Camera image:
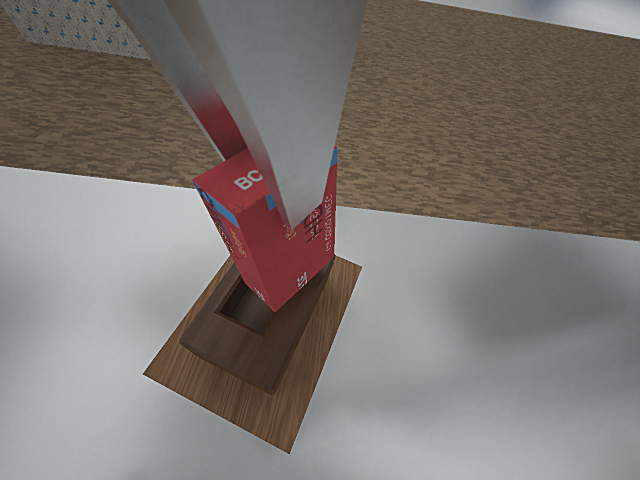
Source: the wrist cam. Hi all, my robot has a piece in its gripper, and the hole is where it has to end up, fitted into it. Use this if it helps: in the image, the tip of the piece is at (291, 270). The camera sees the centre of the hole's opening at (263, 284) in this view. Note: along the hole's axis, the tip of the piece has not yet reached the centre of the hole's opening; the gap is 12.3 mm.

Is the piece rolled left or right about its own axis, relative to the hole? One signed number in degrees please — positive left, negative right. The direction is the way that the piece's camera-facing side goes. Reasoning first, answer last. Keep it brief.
Across its tip, its midline runs from (260, 297) to (318, 246)
Matched to the hole, that would run from (271, 304) to (307, 240)
So it's rolled about 20° left
Answer: +20
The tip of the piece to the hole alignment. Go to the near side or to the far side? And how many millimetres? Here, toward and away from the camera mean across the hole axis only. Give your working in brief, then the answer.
Tip at (291, 270), hole at (263, 284)
Gap along the axis ≈ 12.3 mm
Pushed straight in, it lands at (290, 278)
Its miss has a component of 5.0 px to the far side
Scale that way ≈ 1.37 px/mm
Offset = 5.0 / 1.37 = 3.6 mm
Answer: Near side, 3.6 mm
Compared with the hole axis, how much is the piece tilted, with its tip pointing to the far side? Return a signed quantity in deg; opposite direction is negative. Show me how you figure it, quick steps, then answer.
Tip at (291, 270)
50 mm back along its center line: (279, 217)
If it were straight, that would be at (294, 223)
The difference has a component of 6.7 px to the far side
At about 1.64 px/mm, that's 6.7 / 1.64 = 4.1 mm
Its top leans asin(4.1 / 50) = 5° that way, so its tip points to the near side
Answer: -5
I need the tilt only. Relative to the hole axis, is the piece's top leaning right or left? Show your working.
Tip at (291, 270)
50 mm back along its center line: (279, 217)
If it were straight, that would be at (294, 223)
The difference has a component of 14.5 px left
At about 2.06 px/mm, that's 14.5 / 2.06 = 7.0 mm
Its top leans asin(7.0 / 50) = 8° that way, so its tip points right
Answer: Left
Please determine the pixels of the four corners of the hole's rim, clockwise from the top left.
(263, 244), (301, 261), (262, 332), (218, 311)
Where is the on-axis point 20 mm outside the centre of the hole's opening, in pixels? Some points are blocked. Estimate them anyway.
(261, 271)
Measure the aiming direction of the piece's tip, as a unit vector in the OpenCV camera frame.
[0.03, 0.59, 0.81]
